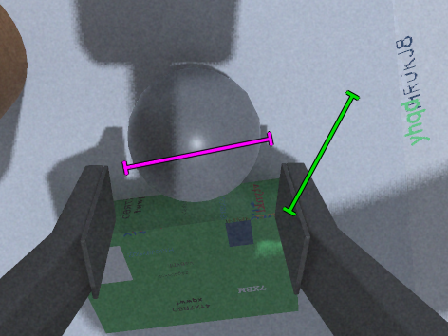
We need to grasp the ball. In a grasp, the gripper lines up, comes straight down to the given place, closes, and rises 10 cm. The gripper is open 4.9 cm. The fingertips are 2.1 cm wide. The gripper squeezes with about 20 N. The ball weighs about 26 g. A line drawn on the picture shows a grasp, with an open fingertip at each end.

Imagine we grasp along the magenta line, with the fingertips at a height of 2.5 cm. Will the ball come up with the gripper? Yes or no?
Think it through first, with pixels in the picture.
Open fingertips: (125, 167) and (270, 138)
Way in: clear.
The fingers overlap it by 1.8 cm from their tips.
Width at the pads: 4.1 cm
Once gripped, the pads press on it about 10° from head-on.
Weight: about 26 g
Center of mass: (194, 133), 0.5 cm horizontally from the middle of where it's gripped
The pads can hold that.
Answer: Yes
